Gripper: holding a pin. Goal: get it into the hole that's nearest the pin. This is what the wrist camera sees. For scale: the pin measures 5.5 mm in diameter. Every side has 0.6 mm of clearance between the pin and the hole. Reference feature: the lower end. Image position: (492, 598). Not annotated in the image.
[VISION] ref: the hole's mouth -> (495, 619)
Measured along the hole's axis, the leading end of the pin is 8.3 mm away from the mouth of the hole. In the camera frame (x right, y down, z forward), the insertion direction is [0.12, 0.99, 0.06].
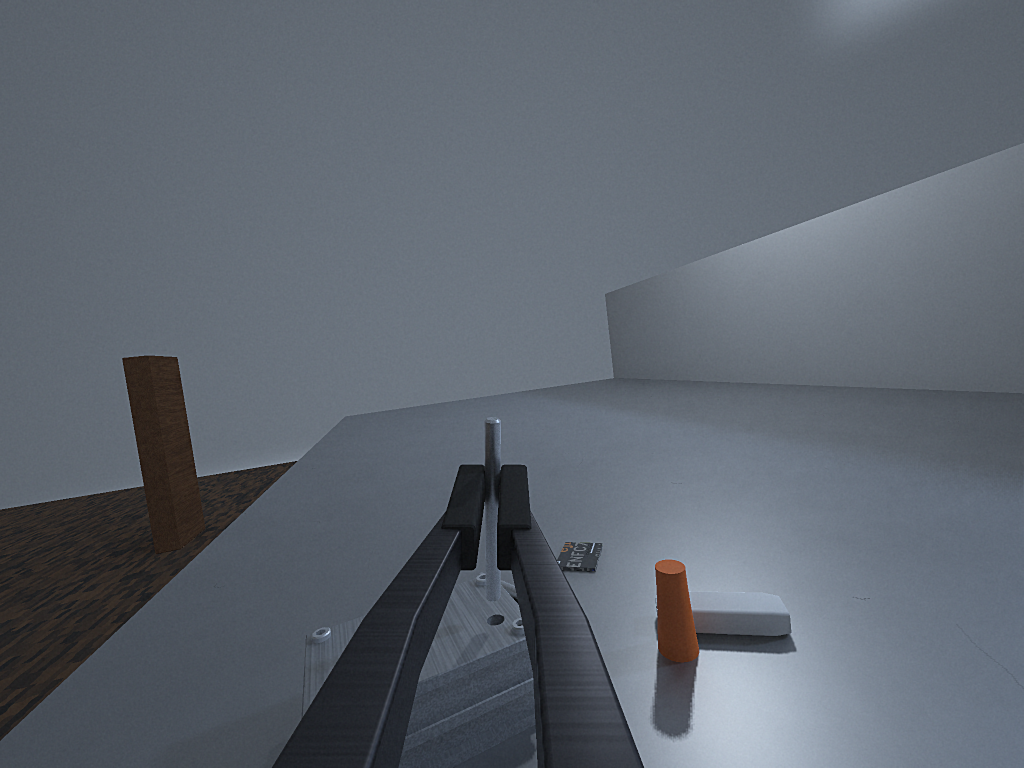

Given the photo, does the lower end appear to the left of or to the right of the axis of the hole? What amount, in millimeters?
0 mm
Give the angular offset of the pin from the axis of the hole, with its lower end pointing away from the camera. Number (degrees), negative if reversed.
9.6
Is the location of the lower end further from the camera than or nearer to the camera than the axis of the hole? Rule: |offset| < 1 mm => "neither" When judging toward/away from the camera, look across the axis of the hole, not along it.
neither
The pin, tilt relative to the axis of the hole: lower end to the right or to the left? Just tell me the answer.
left
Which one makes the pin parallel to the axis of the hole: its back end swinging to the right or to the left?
left
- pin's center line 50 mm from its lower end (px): (492, 470)
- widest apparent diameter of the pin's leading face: 11 px
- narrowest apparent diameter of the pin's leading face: 7 px
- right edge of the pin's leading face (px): (498, 597)
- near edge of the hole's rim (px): (496, 625)
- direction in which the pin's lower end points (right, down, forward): [-0.01, 0.98, 0.21]
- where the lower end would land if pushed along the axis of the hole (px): (495, 619)
